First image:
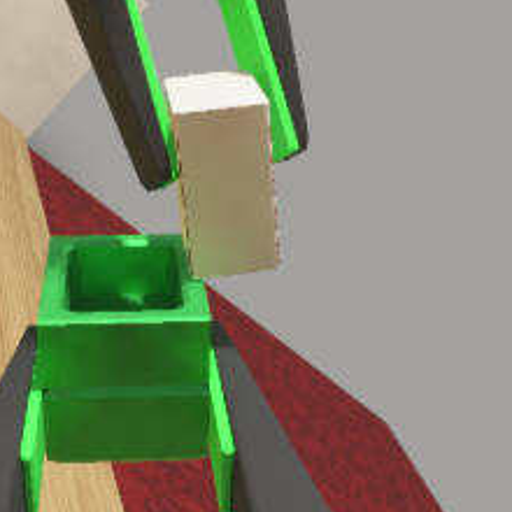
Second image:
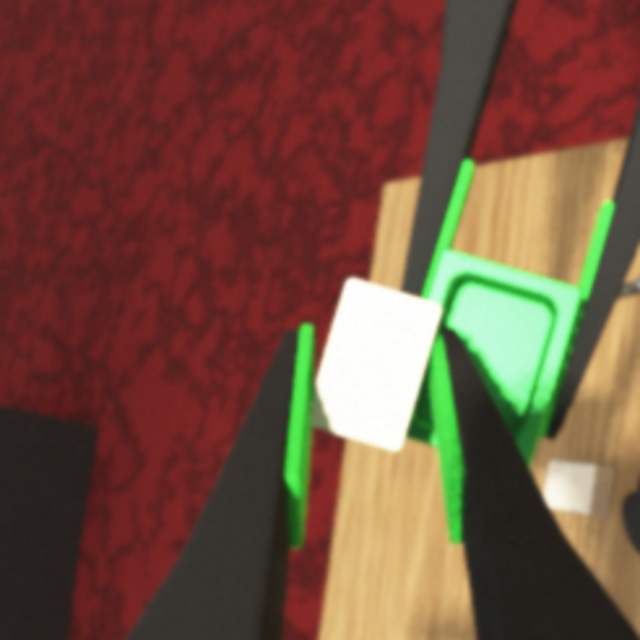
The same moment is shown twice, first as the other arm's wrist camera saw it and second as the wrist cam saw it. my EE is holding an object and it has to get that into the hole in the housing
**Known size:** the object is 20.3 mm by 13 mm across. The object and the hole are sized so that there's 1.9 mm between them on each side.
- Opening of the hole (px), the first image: [122, 272]
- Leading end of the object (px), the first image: [228, 247]
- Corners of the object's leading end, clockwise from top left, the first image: [180, 228], [260, 218], [281, 269], [191, 280]
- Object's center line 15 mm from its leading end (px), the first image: [219, 154]
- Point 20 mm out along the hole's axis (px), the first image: [119, 141]
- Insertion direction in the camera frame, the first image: [0.00, 0.91, 0.42]
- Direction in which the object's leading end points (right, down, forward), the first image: [0.11, 0.90, 0.43]
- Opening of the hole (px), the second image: [484, 360]
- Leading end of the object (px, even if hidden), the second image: [372, 370]
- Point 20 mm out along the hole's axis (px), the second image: [485, 349]
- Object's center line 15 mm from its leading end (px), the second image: [373, 367]
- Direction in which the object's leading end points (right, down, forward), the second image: [-0.06, 0.13, 0.99]
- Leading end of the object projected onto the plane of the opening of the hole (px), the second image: [373, 370]
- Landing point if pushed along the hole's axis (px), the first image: [227, 252]
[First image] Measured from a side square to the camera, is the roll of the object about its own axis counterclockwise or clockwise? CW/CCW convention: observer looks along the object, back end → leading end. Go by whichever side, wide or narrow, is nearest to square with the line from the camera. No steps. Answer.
Counterclockwise
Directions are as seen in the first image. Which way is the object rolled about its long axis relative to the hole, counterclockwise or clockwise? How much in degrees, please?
1° counterclockwise
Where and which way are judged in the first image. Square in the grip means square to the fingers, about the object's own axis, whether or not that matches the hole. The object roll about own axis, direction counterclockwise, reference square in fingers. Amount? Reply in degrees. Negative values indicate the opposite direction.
-18
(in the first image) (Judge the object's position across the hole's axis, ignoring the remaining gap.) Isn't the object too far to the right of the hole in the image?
Yes
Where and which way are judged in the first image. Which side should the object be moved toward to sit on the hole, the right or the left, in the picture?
left
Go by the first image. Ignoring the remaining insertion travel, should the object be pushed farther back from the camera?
No.
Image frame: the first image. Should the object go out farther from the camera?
No
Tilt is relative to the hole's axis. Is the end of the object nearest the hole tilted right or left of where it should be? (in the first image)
right
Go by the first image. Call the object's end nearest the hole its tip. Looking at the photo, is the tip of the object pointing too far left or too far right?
It's pointing too far right.
